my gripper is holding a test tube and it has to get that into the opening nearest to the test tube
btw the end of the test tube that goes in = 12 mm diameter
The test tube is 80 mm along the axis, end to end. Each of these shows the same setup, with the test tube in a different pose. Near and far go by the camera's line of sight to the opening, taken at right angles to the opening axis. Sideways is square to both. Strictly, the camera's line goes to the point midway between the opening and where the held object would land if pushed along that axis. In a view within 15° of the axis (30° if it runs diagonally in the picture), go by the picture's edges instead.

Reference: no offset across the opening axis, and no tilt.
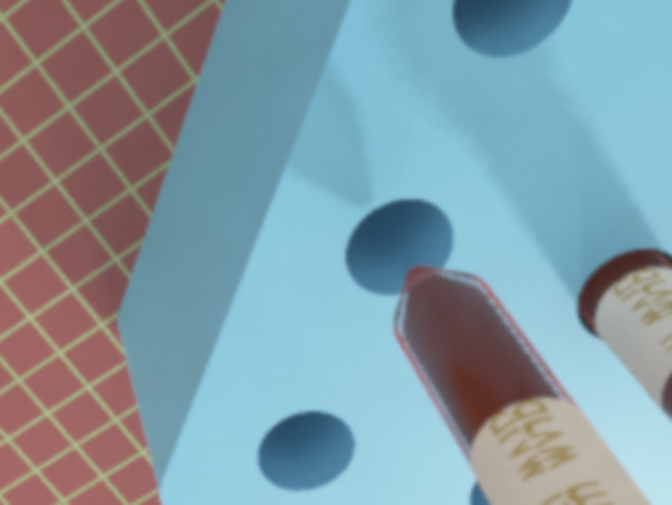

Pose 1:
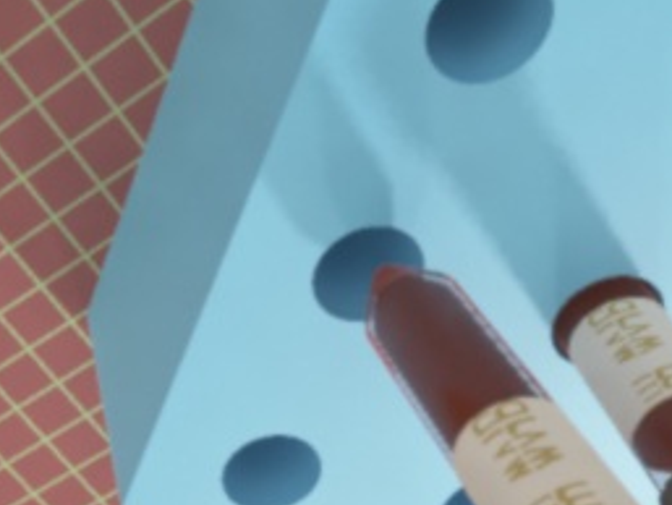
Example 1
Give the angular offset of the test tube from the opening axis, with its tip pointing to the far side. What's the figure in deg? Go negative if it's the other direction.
1.3
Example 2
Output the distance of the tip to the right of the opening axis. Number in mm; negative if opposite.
1.8

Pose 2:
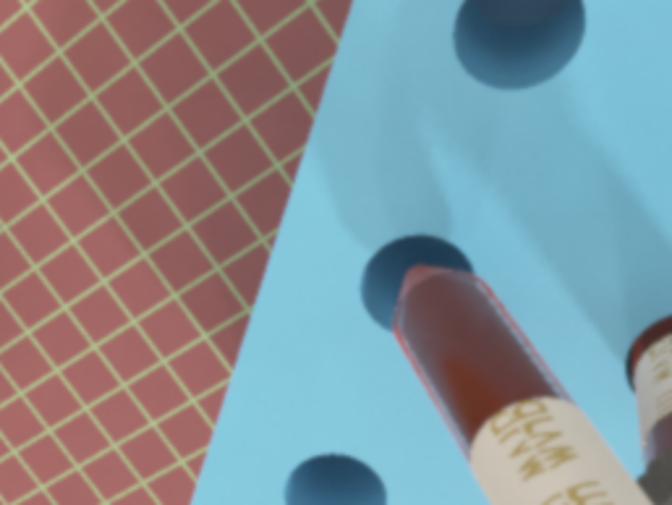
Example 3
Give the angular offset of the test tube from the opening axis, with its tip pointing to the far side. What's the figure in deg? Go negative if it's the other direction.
-4.2
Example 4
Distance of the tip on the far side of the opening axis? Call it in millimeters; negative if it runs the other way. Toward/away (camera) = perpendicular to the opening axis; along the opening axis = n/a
-1.7

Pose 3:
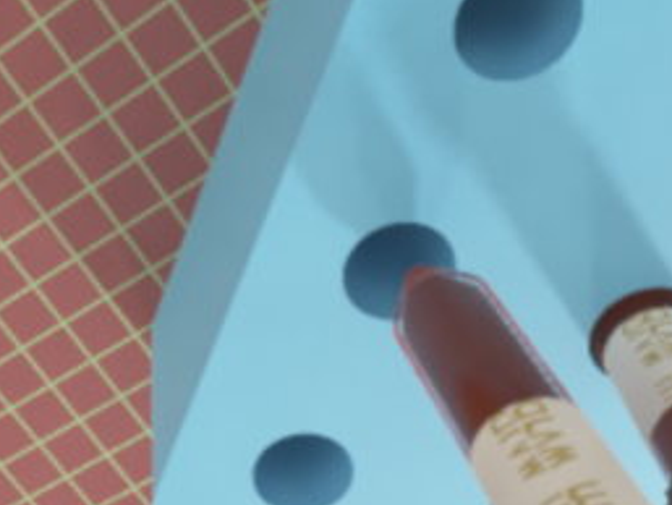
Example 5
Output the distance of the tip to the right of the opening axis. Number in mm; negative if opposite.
2.0

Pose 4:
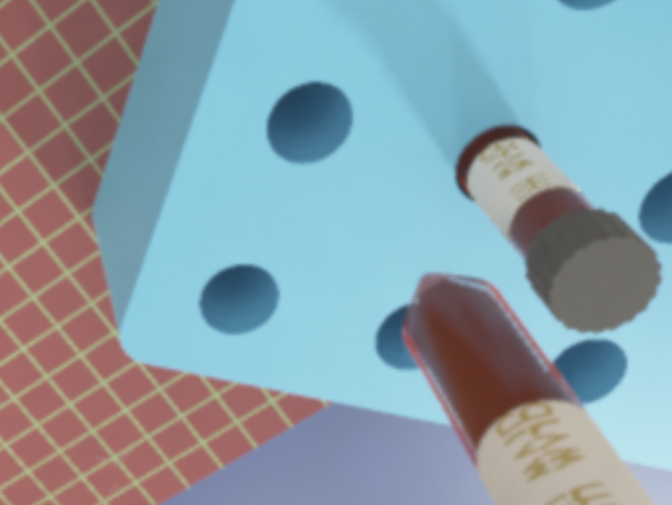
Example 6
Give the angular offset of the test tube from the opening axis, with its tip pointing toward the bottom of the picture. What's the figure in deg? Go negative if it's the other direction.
0.3
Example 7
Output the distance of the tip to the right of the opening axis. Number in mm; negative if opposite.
1.5
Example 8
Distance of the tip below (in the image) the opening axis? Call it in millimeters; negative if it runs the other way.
-1.4

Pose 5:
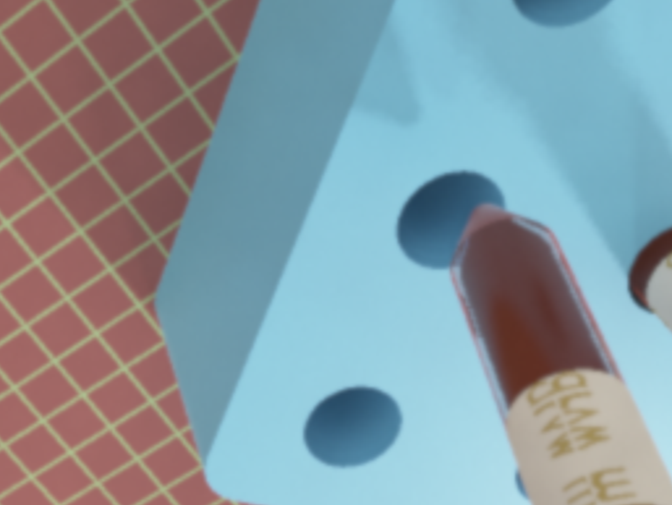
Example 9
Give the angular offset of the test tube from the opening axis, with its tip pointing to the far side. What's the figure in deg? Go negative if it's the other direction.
-1.8
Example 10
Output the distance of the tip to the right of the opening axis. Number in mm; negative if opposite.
3.5
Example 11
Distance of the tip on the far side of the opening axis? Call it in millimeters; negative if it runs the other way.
-4.2
